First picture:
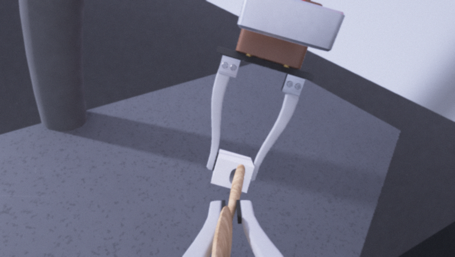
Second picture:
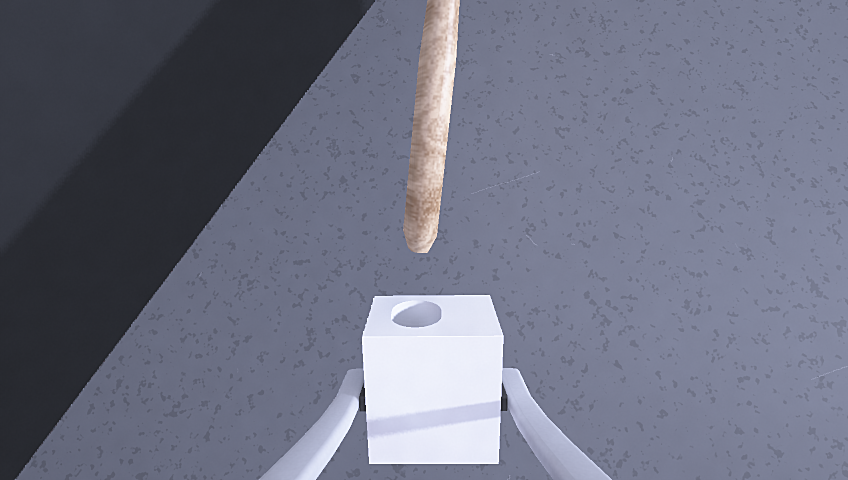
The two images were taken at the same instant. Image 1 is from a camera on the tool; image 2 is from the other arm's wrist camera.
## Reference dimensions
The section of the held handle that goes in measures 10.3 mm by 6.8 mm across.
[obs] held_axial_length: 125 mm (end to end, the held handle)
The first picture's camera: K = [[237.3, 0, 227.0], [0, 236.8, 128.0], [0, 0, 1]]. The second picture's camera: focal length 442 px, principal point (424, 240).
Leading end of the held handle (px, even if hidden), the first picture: (241, 168)
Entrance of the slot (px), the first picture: (236, 177)
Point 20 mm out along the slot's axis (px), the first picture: (237, 184)
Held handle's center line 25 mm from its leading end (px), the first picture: (238, 178)
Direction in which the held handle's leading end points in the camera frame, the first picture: [0.13, -0.14, 0.98]
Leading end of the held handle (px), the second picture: (418, 249)
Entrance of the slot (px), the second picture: (416, 313)
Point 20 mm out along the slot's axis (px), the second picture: (414, 244)
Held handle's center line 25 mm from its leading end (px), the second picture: (429, 140)
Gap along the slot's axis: 23.3 mm
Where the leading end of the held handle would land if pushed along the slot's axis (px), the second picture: (419, 339)
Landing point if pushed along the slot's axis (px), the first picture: (240, 161)
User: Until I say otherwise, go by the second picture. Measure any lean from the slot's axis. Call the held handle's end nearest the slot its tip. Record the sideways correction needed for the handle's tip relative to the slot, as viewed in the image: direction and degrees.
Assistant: Right, 7°
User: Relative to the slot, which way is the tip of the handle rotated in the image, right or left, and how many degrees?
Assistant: Left, 7 degrees
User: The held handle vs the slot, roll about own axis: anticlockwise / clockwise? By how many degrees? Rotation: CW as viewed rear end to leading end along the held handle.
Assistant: 18° anticlockwise
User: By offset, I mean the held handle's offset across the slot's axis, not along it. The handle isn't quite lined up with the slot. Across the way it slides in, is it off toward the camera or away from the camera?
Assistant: toward
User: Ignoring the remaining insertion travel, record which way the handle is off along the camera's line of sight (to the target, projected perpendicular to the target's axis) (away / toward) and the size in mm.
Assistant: Toward, 15.3 mm
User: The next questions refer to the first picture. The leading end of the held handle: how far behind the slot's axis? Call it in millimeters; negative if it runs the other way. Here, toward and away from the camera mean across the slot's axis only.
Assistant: -14.4
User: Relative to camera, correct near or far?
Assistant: Far
